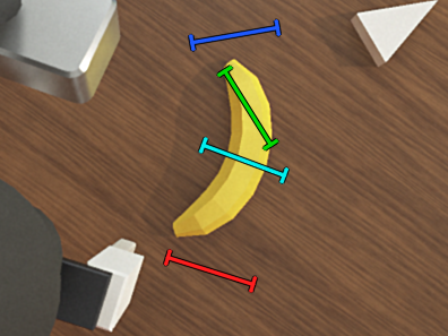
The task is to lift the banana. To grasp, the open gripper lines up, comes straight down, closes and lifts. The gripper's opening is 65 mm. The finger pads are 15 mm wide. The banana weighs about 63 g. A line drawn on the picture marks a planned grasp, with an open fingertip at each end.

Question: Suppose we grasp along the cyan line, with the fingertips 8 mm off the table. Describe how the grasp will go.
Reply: It's held firmly, and lifts cleanly.
